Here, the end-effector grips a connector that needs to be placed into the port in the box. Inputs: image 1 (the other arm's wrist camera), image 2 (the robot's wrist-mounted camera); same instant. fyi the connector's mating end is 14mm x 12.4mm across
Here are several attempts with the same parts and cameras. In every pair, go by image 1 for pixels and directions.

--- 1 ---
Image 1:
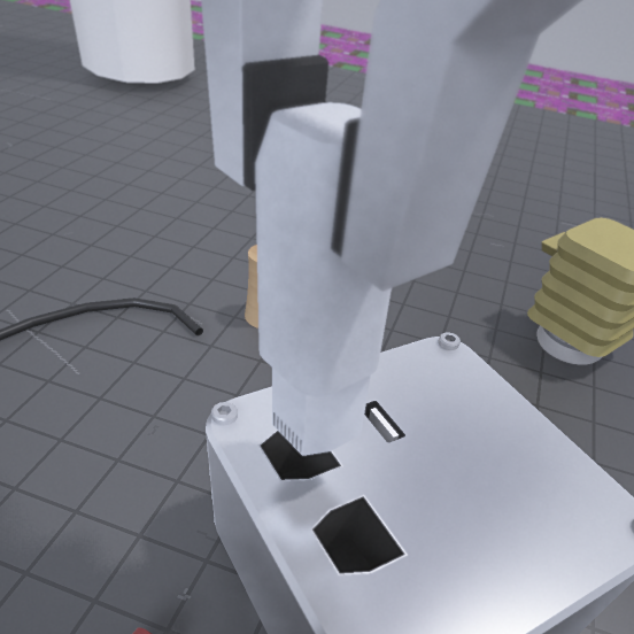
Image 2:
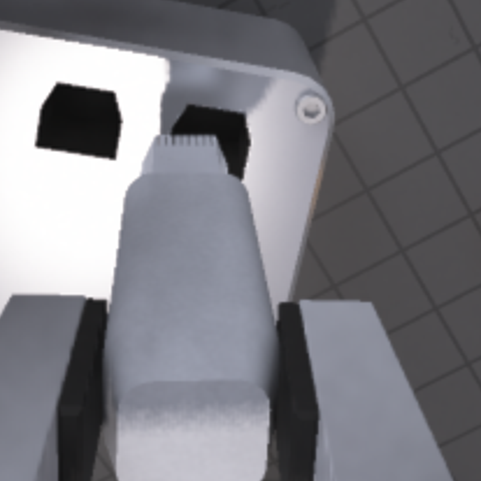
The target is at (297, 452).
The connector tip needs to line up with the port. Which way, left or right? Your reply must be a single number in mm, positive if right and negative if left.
-2.6
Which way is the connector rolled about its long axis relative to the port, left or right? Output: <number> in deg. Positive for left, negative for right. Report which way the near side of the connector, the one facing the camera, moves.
-9
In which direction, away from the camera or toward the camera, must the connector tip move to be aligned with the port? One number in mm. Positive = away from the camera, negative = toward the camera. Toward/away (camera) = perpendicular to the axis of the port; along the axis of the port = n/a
3.7
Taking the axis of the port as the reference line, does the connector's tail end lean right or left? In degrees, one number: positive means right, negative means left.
-1
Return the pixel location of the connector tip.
(313, 427)

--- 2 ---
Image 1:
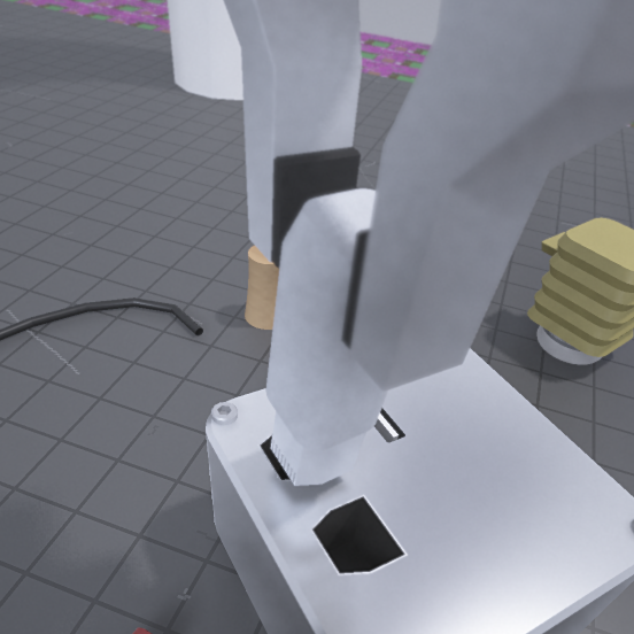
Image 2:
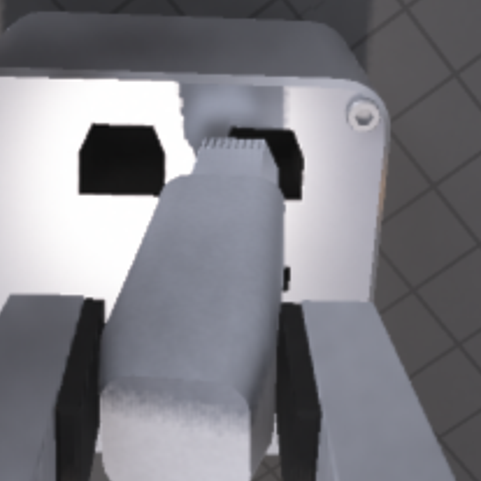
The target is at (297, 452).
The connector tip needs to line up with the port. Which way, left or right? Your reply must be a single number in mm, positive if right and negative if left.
-2.3
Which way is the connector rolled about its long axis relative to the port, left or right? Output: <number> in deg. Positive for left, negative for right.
-3
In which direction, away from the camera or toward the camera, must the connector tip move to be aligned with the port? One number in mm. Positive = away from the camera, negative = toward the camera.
3.9
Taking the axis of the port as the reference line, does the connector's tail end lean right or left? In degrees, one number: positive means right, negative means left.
4
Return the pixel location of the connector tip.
(308, 455)

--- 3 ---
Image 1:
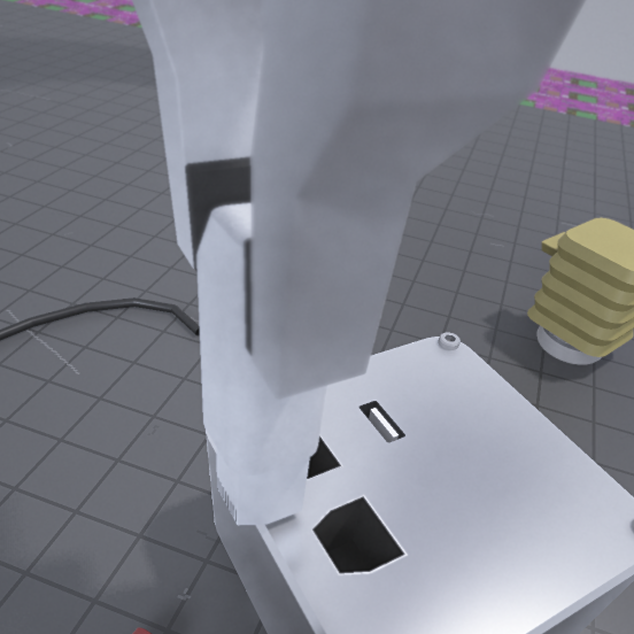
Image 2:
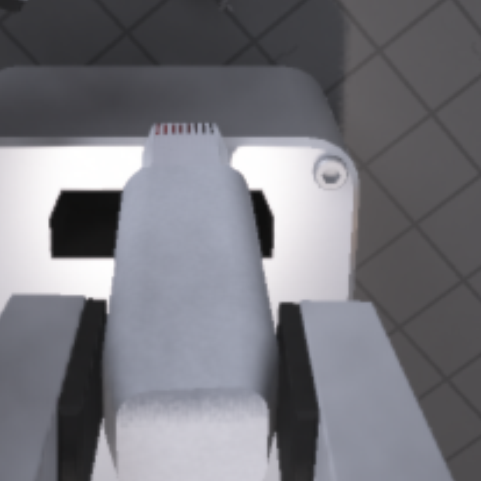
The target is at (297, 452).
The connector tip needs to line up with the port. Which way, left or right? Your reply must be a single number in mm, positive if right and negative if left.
7.9
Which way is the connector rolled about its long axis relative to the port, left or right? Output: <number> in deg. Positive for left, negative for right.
0
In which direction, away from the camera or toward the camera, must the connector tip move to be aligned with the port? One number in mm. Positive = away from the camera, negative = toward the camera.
13.2
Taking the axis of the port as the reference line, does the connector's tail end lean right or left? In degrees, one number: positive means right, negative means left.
2
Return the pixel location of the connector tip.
(256, 496)
